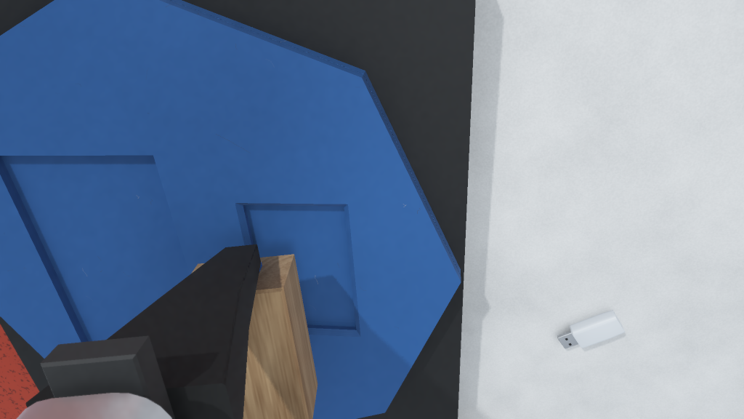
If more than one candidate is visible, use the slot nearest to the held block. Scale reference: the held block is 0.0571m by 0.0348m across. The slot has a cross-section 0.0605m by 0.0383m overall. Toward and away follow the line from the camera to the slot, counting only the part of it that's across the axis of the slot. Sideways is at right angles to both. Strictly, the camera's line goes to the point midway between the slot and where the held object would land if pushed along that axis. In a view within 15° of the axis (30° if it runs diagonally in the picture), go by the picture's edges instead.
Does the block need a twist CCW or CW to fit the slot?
It needs a 3.4° twist CW.

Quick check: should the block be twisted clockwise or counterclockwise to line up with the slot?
clockwise

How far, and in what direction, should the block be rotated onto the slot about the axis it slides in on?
3.4 degrees clockwise

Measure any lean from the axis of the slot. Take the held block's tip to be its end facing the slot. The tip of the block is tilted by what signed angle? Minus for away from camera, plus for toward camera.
-12.2°

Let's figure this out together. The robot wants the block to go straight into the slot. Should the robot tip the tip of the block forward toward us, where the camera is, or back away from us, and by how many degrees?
Forward toward us, 12.2 degrees.

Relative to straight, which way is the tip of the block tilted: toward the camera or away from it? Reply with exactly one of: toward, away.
away

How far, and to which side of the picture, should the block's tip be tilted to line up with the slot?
2.9° to the right

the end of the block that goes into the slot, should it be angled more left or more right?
right

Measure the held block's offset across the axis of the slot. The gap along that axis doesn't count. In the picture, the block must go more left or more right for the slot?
More right

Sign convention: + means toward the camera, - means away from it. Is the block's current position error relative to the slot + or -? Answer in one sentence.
The error is -.

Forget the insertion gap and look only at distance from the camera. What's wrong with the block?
Too far from the camera.
